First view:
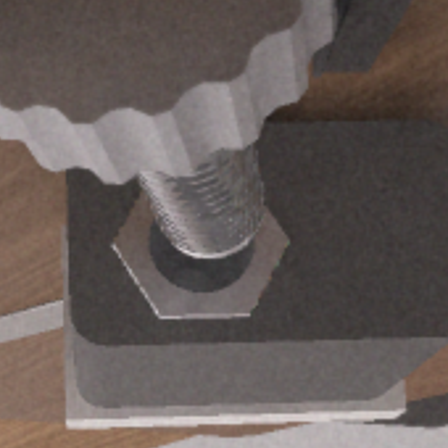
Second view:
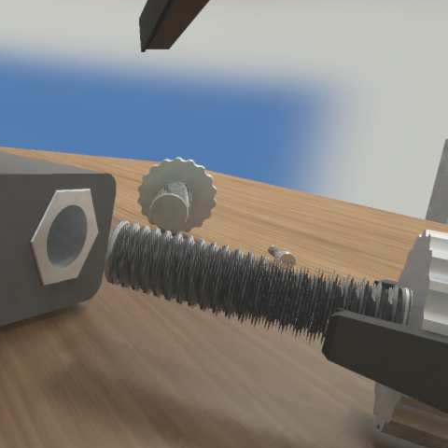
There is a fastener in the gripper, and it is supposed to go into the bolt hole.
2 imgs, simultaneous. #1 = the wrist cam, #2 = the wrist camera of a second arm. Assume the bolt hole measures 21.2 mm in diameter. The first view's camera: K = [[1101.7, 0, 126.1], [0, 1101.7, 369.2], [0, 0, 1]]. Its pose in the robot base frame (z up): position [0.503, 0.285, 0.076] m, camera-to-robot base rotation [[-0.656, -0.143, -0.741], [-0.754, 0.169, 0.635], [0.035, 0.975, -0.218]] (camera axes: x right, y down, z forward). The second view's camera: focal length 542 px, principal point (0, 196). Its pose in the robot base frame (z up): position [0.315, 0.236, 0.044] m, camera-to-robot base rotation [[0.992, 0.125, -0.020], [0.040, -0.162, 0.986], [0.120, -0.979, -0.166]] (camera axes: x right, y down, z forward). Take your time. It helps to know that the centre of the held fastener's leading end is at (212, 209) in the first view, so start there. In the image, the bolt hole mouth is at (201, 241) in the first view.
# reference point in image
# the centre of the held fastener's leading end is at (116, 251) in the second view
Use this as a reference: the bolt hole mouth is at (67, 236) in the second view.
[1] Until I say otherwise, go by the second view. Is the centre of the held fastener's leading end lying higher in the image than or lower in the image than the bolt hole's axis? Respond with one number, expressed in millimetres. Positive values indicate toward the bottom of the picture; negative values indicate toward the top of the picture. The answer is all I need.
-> 0

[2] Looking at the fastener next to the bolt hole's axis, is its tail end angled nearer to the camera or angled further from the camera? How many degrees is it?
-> 13° further

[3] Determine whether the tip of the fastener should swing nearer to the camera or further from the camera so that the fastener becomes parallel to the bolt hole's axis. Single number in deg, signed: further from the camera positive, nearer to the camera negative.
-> +13
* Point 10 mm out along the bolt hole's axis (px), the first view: (206, 224)
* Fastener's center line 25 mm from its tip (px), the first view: (192, 152)
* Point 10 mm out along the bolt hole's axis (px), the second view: (93, 244)
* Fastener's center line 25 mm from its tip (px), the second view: (201, 274)
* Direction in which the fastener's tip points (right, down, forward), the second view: [-0.84, -0.21, 0.50]
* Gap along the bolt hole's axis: 18 mm
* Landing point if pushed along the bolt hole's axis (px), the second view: (67, 235)
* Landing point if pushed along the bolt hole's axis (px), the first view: (202, 243)

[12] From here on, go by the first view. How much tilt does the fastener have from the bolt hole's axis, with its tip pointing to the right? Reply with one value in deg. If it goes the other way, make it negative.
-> +13

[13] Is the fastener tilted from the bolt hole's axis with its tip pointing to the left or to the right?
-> Right
